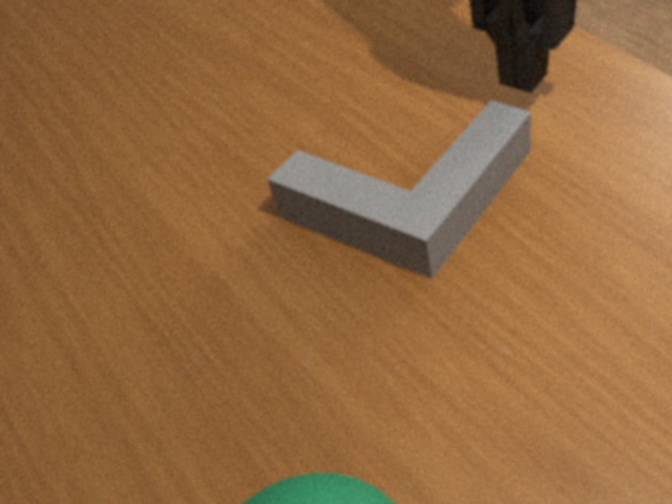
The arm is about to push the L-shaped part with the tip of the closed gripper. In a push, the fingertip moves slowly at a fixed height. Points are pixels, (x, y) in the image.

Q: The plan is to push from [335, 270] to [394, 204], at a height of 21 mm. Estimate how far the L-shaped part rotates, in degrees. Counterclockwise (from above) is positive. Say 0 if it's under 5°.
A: 0
